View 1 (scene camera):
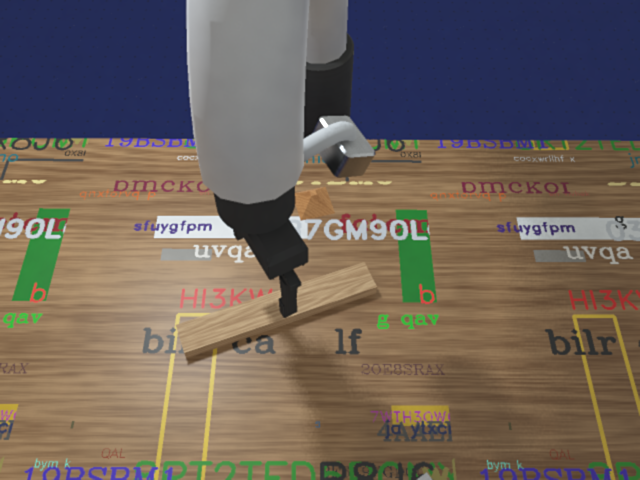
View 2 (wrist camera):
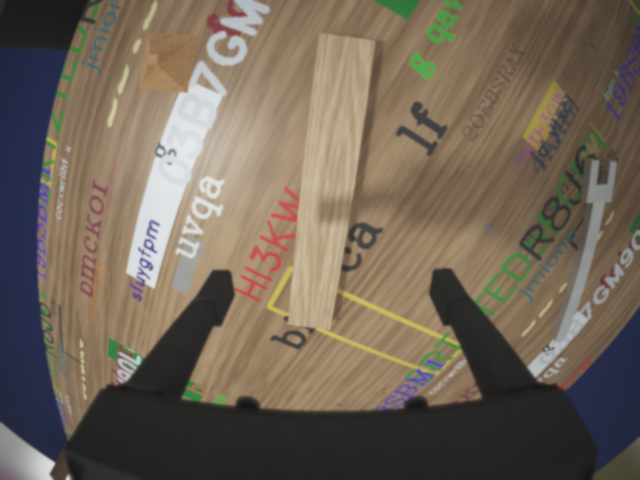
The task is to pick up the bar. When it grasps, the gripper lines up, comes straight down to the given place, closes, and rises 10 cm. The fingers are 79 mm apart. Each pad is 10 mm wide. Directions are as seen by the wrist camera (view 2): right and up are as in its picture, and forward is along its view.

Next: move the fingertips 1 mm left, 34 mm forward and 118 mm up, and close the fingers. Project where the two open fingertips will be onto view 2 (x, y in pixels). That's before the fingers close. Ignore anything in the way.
(256, 61) and (396, 59)

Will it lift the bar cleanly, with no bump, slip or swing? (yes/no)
yes

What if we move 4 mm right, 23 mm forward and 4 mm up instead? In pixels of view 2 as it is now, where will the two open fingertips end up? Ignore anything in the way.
(254, 267) and (422, 266)

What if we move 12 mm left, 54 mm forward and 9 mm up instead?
(239, 254) and (378, 254)
